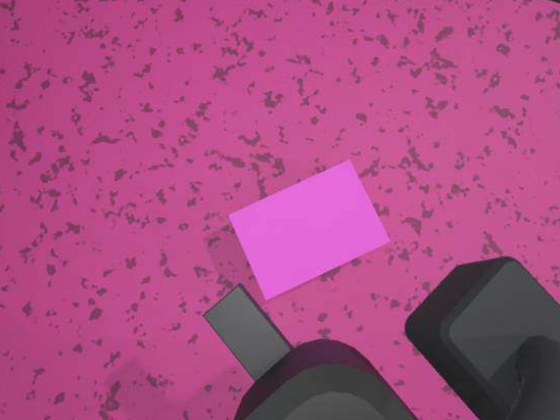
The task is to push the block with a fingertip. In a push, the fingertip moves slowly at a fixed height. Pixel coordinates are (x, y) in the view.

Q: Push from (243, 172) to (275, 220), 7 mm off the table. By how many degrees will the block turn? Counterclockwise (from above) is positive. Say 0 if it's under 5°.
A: 21
